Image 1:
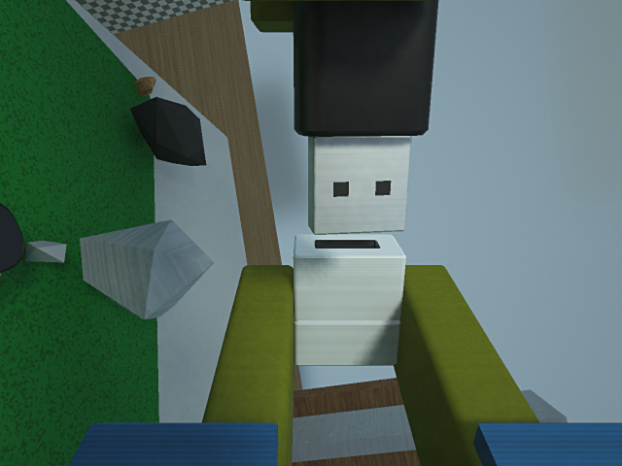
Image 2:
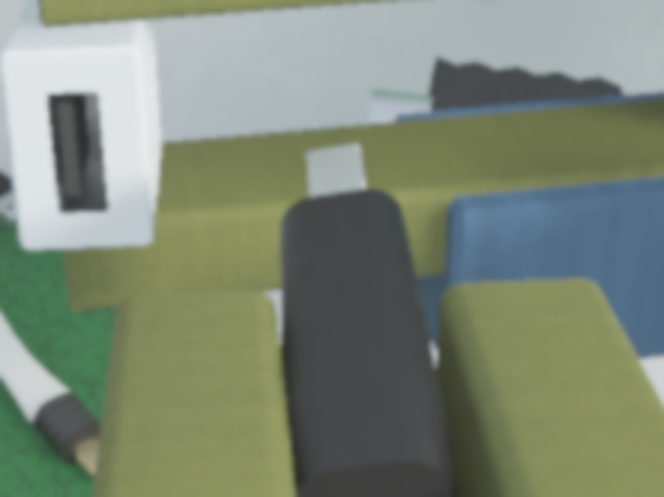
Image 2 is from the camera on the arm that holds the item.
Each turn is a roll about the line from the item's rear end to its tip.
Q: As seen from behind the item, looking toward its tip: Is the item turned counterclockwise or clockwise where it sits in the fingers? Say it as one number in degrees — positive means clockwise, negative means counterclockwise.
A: -8
